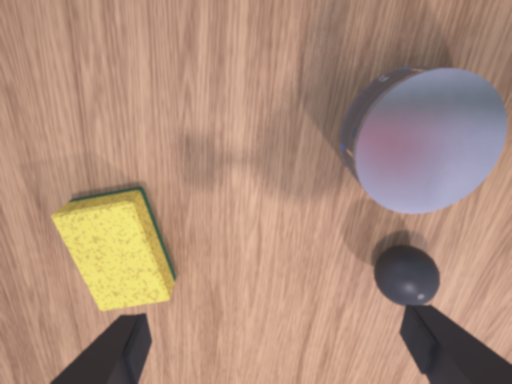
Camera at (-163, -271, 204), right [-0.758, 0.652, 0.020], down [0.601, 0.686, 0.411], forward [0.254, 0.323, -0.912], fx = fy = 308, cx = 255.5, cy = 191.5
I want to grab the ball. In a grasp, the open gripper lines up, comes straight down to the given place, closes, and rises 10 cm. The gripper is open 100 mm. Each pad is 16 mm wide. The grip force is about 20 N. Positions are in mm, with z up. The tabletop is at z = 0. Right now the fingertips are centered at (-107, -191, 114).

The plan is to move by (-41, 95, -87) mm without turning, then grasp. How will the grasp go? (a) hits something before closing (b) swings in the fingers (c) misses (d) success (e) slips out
d
